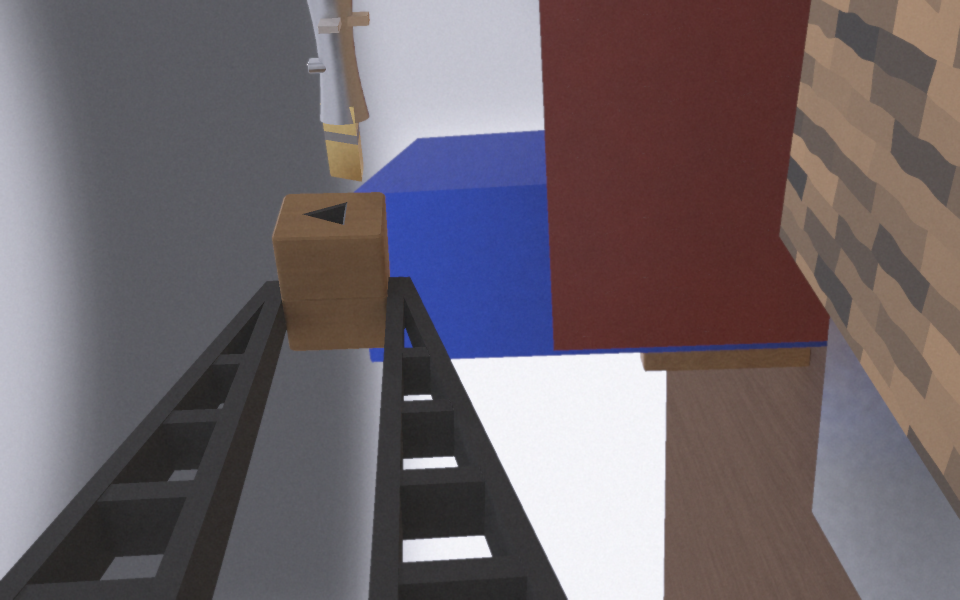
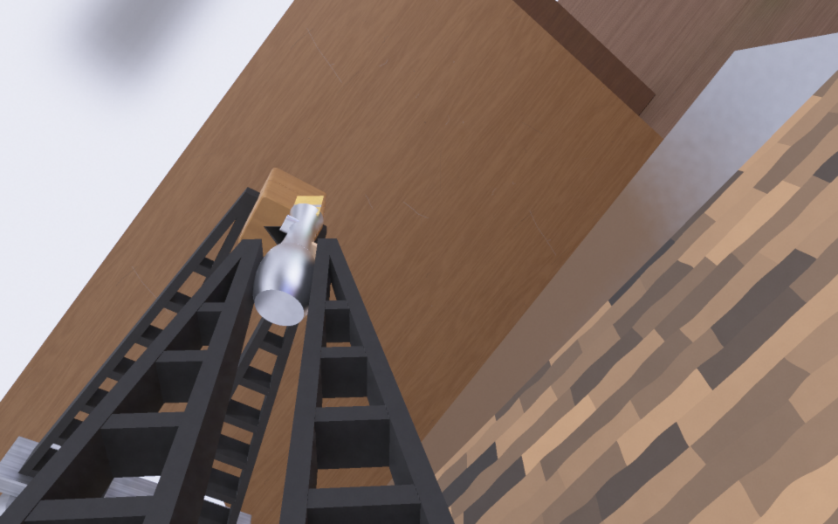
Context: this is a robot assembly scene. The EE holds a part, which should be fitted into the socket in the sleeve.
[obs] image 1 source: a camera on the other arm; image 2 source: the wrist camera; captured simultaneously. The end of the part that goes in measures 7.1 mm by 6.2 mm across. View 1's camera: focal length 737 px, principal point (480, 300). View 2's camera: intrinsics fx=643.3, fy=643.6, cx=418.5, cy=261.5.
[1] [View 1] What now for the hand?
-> Swing the part's back end 2 degrees to the right, pivoting on its tip. Move the part 4.5 mm to the left and 12.8 mm toward the viewer. Then slide it straight in.
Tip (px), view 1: (352, 175)
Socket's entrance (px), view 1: (331, 213)
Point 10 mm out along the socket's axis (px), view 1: (325, 160)
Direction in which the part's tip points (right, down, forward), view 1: [0.02, 0.84, 0.55]
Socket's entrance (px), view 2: (280, 234)
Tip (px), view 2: (311, 202)
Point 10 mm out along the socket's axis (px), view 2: (275, 250)
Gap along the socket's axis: 1.2 mm
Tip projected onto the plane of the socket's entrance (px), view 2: (311, 201)
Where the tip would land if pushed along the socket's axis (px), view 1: (352, 181)

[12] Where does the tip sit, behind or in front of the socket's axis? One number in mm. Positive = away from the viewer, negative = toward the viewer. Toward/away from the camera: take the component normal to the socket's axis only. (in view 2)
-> -12.1

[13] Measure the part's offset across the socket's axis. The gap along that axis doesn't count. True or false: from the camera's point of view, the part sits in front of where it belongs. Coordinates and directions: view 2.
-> True

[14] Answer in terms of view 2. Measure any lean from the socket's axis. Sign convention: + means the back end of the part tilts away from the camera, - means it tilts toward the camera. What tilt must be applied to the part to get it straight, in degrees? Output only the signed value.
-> +2
